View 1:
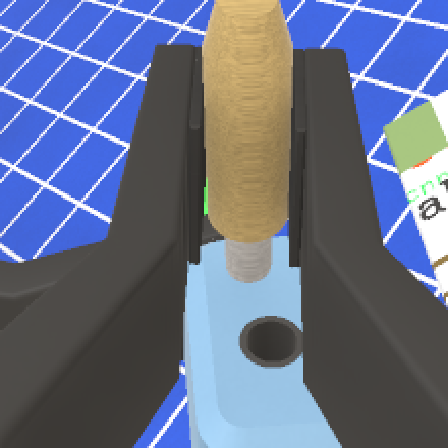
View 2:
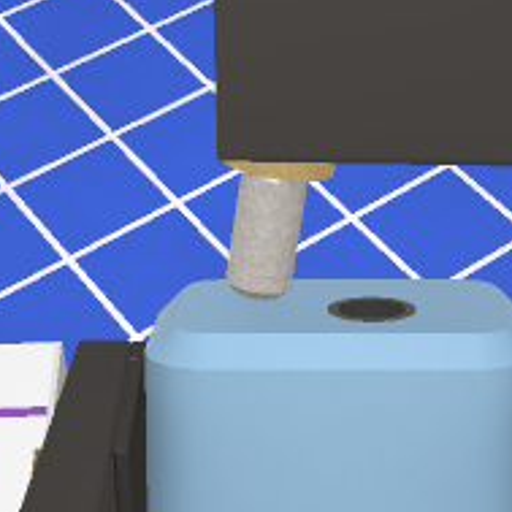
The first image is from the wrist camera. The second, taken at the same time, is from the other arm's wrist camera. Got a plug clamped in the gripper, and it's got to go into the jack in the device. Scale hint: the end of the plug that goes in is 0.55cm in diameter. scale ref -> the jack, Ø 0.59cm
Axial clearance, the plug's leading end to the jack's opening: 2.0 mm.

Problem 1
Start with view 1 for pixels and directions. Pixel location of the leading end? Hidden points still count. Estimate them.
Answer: (248, 267)

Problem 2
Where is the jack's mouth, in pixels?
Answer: (271, 341)

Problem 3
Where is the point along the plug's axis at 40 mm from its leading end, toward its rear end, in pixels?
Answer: (247, 26)

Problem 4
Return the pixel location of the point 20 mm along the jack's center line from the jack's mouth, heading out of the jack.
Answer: (277, 207)

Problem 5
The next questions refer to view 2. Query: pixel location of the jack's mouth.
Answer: (371, 309)

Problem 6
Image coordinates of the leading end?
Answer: (256, 292)

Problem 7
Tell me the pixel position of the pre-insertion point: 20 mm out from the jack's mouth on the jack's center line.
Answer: (372, 74)

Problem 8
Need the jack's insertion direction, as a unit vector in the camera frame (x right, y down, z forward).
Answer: [0.00, 0.99, 0.12]

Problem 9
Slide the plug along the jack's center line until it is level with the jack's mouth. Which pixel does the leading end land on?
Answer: (256, 315)

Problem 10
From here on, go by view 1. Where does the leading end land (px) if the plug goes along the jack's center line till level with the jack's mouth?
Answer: (248, 279)

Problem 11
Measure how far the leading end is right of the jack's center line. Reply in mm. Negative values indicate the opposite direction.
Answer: -3.0

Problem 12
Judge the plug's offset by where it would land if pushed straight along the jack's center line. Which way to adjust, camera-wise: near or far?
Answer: Near.

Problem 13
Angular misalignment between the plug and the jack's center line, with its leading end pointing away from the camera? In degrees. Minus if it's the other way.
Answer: +9
